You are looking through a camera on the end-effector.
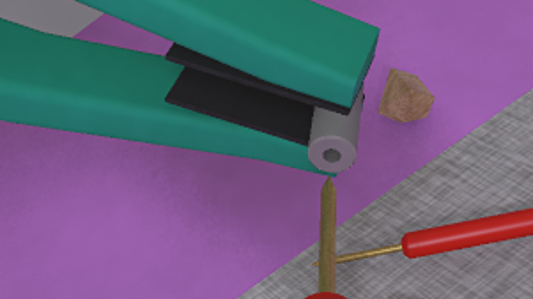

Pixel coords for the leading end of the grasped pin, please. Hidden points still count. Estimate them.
(329, 177)
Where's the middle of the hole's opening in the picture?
(331, 155)
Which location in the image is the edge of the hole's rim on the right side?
(340, 156)
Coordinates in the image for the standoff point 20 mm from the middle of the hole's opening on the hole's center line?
(322, 232)
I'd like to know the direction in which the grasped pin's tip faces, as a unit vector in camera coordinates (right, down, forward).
[0.04, -0.74, 0.68]
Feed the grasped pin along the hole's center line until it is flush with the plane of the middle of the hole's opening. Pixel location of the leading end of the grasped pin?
(333, 144)
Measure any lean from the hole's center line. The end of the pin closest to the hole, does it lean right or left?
It leans left.
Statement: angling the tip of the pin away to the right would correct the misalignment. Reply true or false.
true
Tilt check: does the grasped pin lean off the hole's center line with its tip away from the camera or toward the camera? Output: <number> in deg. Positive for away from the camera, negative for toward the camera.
5
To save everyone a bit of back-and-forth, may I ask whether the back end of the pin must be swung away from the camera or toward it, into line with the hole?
Away
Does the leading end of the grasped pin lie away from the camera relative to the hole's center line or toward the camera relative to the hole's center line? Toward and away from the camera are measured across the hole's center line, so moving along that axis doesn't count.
Toward
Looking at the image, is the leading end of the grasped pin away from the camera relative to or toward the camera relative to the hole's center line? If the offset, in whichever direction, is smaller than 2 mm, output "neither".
Toward
